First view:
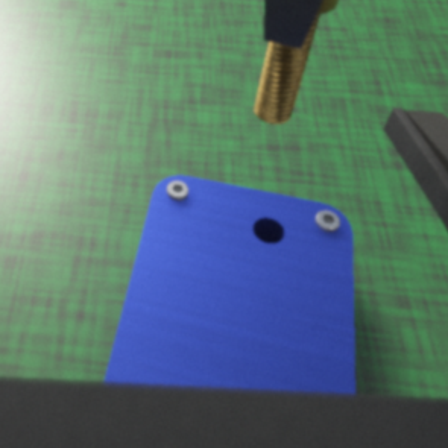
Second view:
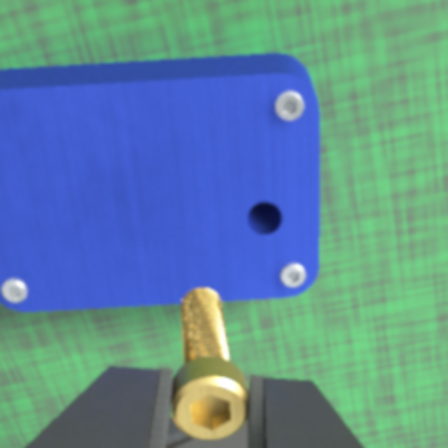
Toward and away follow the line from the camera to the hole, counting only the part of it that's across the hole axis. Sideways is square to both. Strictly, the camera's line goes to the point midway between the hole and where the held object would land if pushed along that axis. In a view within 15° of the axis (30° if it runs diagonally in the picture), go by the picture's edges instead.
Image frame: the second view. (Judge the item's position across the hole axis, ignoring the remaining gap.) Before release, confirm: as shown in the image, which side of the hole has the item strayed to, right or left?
Left

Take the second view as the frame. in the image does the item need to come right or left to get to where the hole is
right

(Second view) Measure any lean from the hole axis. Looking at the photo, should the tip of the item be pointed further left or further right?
It should be pointed further right.

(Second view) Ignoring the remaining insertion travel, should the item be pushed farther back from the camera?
Yes.
